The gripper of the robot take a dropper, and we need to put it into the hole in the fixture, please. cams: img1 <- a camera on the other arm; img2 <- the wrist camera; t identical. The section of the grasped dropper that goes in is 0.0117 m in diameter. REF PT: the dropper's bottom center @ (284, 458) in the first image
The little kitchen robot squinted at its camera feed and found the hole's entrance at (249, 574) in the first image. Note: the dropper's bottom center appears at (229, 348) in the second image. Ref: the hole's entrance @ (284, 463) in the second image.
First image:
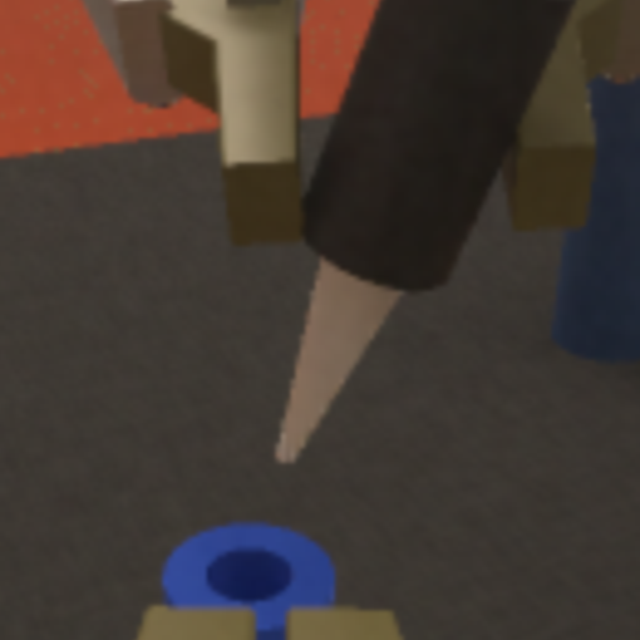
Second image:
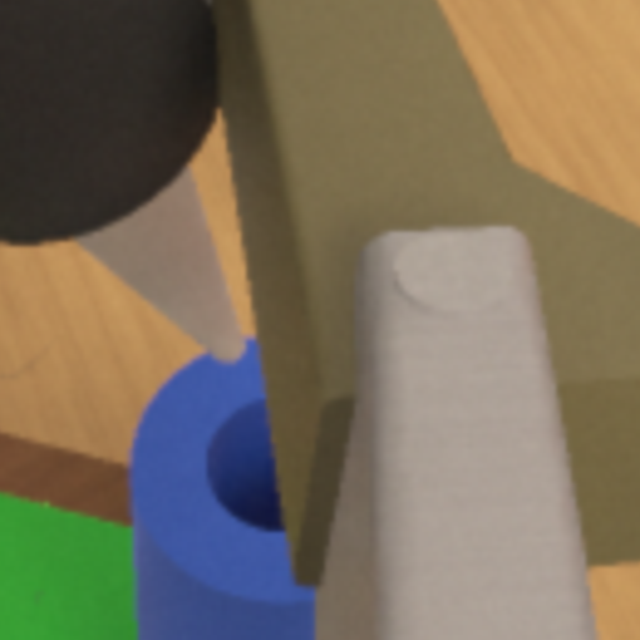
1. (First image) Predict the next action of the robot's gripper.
Swing the dropper's top 18 deg left, pivoting on its bottom. Shift the dropper 5 mm left. Then slide it straight in.
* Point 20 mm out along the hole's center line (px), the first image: (249, 456)
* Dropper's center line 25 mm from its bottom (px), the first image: (350, 300)
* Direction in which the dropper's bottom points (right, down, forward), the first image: [-0.33, 0.81, 0.48]
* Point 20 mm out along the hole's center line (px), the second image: (296, 345)
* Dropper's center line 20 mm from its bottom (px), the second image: (136, 209)
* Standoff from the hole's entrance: 20 mm
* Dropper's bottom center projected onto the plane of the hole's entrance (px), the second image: (224, 465)
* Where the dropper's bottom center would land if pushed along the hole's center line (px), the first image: (282, 575)
